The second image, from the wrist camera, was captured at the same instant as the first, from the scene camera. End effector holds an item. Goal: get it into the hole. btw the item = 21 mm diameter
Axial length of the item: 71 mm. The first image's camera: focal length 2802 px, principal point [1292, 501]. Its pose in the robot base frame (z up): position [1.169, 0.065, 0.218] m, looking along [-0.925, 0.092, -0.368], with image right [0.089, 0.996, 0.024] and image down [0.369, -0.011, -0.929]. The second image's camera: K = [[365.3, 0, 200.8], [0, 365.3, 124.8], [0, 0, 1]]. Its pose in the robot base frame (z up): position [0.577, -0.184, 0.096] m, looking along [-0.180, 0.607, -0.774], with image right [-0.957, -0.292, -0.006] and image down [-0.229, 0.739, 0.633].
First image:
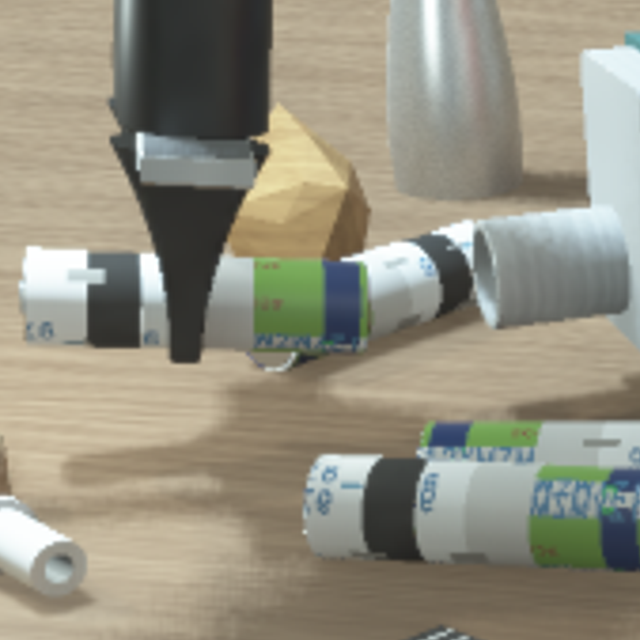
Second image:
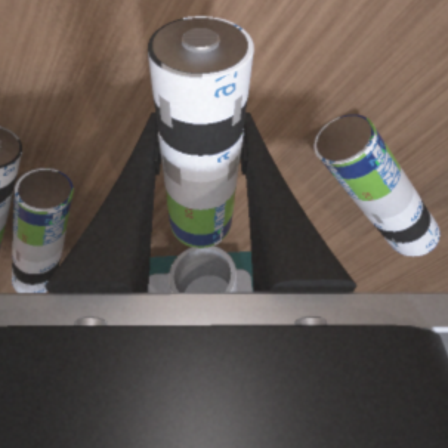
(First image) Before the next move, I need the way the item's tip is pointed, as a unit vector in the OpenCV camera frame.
[0.92, 0.01, 0.40]
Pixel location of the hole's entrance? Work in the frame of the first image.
[484, 275]
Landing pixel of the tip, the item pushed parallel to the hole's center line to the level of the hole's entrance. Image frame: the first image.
[483, 293]
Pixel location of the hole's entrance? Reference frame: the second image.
[202, 274]
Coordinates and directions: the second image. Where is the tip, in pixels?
[200, 218]
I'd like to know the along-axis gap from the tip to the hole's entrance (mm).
26.6 mm
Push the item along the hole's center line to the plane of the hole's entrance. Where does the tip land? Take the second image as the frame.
[209, 261]
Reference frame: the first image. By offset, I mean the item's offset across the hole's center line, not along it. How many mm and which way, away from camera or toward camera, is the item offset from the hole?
4.0 mm away from the camera.
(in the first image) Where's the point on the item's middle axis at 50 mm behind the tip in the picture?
[125, 300]
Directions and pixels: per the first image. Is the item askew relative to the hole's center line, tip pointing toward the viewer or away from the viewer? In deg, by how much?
toward, 4°
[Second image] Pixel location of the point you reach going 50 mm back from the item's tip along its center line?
[200, 114]
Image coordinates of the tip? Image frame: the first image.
[365, 308]
